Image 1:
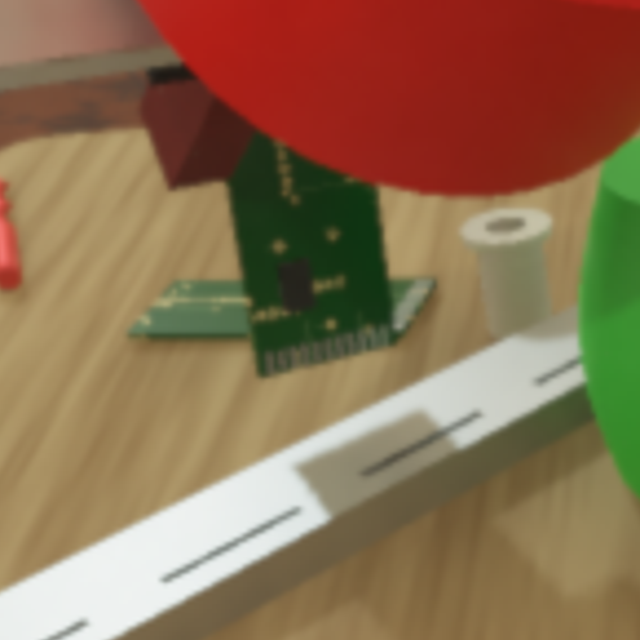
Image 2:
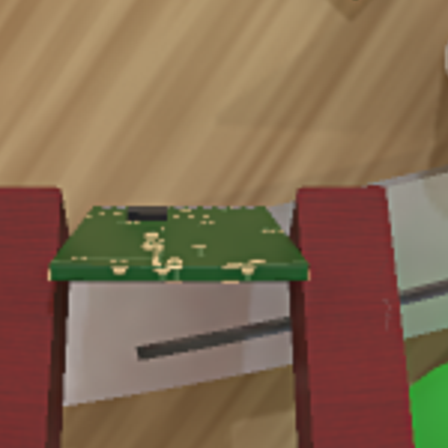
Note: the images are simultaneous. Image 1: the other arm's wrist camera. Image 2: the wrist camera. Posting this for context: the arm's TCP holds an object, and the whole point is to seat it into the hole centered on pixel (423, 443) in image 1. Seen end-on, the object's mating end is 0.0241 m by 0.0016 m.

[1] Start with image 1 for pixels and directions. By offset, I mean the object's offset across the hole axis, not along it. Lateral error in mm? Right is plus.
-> -12.1 mm

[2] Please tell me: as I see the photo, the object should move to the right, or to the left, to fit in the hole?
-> To the right

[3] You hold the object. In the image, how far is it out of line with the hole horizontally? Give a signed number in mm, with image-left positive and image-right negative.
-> +12.1 mm

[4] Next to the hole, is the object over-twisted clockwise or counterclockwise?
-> clockwise

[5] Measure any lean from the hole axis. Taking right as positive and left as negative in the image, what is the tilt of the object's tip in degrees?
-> -4°

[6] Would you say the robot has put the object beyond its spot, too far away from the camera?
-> Yes

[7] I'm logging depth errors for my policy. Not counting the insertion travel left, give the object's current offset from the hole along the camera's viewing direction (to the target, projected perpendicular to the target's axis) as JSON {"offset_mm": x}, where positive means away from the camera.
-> {"offset_mm": 17.9}

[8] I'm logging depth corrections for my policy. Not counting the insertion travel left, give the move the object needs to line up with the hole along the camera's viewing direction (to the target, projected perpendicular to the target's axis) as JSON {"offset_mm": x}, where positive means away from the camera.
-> {"offset_mm": -17.9}

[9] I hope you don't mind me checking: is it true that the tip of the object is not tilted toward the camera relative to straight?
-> No
